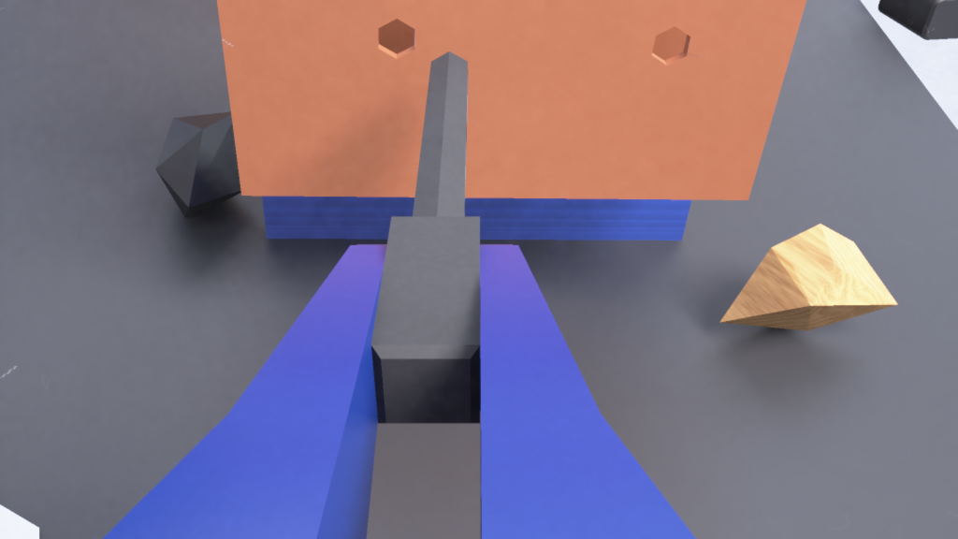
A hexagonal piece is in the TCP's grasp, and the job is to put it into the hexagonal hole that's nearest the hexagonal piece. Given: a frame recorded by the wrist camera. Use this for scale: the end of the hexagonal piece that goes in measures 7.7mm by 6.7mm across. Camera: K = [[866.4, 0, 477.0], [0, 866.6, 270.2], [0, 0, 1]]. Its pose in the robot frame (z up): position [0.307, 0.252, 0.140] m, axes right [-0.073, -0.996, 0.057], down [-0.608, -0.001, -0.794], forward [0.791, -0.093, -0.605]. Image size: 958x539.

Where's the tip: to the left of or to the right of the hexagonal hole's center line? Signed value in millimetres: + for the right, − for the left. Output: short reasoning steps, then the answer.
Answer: Tip at [449, 71], hexagonal hole at [396, 39]
Gap along the axis ≈ 11.1 mm
Pushed straight in, it lands at [447, 47]
Its miss has a component of 49.7 px to the right
Scale that way ≈ 5.19 px/mm
Offset = 49.7 / 5.19 = 9.6 mm
=> 9.6
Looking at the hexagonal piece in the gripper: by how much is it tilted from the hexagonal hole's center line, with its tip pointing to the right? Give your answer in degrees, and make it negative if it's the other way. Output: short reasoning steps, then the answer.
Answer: Tip at [449, 71]
50 mm back along its center line: [439, 210]
If it were straight, that would be at [466, 225]
The difference has a component of 26.4 px to the left
At about 7.28 px/mm, that's 26.4 / 7.28 = 3.6 mm
Its rear end leans asin(3.6 / 50) = 4° that way, so its tip points to the right
=> 4
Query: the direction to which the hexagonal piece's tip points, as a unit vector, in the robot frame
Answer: [1.00, -0.08, -0.05]
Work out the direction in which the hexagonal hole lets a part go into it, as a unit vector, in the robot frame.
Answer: [1.00, 0.00, 0.00]
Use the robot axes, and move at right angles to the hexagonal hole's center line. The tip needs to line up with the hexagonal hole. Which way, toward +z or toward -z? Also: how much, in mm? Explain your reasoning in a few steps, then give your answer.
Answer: Move to the right ≈ -9.6 mm, along [0.00, -1.00, 0.07]
Move further from the camera ≈ -2.1 mm, along [0.00, -0.07, -1.00]
z: -9.6 × 0.07 + -2.1 × -1.0 = 1.4 mm
=> +z, 1.4 mm
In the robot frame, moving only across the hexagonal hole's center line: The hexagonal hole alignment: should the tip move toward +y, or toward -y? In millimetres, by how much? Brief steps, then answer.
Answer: Move to the right ≈ -9.6 mm, along [0.00, -1.00, 0.07]
Move further from the camera ≈ -2.1 mm, along [0.00, -0.07, -1.00]
y: -9.6 × -1.0 + -2.1 × -0.07 = 9.7 mm
=> +y, 9.7 mm
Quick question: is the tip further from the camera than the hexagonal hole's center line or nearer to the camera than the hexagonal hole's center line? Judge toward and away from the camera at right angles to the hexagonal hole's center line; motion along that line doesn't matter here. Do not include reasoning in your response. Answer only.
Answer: Further
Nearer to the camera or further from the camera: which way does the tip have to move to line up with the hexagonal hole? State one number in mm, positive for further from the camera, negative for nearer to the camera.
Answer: -2.1
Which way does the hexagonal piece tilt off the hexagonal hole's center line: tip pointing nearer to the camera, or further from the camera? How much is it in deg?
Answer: Further, 3°
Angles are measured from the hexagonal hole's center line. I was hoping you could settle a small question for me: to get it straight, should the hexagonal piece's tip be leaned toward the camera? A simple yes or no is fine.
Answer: Yes
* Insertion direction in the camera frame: [-0.07, -0.61, 0.79]
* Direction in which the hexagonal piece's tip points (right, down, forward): [0.00, -0.57, 0.82]
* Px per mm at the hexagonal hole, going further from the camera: 5.0
